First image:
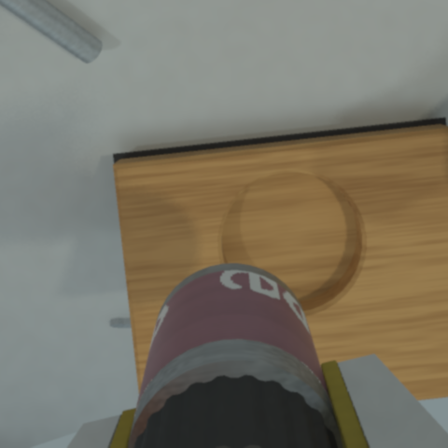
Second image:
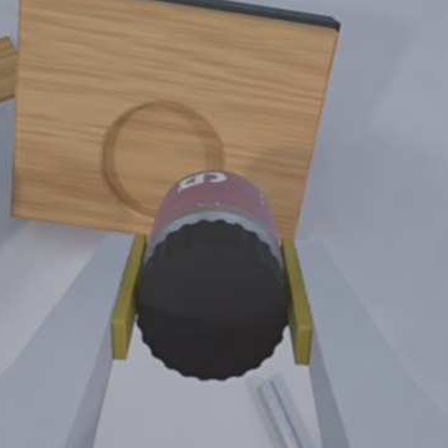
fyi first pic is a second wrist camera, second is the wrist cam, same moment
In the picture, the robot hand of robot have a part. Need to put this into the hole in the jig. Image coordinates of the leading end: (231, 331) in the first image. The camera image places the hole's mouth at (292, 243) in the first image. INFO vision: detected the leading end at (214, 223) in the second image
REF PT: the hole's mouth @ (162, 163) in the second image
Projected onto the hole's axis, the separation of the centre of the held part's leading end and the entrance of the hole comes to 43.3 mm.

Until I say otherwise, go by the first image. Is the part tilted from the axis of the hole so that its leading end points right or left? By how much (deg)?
0°
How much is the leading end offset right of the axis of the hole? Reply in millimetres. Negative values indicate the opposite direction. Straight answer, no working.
-16
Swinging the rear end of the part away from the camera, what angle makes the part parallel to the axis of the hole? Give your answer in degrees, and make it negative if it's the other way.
-4
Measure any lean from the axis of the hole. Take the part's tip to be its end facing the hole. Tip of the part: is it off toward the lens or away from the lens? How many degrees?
Toward the lens, 4°
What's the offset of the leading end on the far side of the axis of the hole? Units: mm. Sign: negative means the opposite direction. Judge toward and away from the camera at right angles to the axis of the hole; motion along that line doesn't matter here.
1
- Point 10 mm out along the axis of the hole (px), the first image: (296, 255)
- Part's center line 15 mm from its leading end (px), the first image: (232, 380)
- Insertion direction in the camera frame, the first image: [-0.01, -0.02, 1.00]
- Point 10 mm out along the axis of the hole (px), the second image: (159, 174)
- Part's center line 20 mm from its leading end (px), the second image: (213, 255)
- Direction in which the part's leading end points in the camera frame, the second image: [0.02, -0.30, 0.96]
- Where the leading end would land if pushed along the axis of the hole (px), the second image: (216, 165)
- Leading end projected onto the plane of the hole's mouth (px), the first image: (231, 258)
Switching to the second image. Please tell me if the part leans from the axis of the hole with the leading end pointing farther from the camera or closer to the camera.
Farther
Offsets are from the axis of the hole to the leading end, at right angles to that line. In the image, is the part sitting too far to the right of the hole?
Yes
